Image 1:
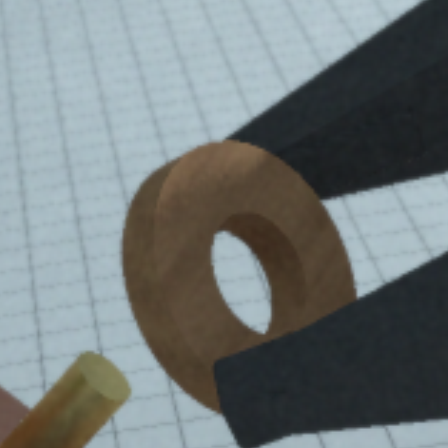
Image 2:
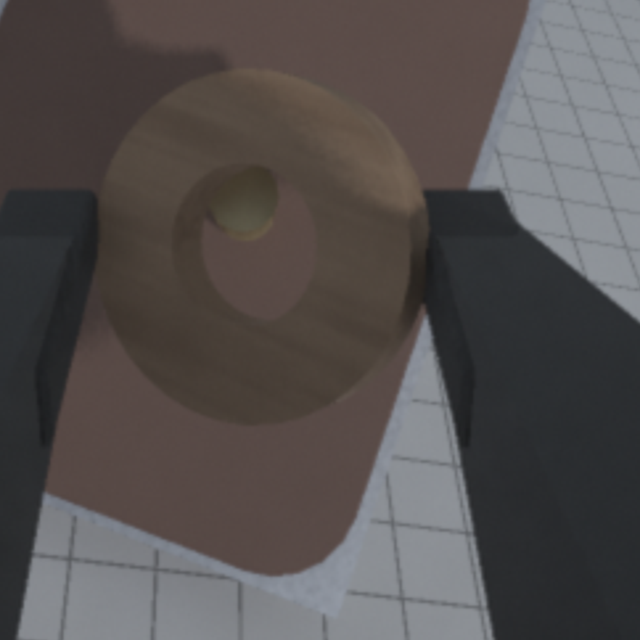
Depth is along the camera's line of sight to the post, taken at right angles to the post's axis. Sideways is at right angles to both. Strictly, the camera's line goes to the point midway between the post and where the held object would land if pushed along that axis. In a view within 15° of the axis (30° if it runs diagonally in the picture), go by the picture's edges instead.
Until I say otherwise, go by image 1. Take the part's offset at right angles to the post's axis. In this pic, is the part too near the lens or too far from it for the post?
Too far
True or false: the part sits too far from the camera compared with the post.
True
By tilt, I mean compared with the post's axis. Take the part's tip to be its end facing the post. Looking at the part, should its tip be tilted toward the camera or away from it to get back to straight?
toward
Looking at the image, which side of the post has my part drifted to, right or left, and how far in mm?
Right, 3 mm
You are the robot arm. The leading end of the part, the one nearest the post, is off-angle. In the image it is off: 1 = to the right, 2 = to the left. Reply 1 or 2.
2
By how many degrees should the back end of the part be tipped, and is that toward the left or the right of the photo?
16.6°, toward the left.
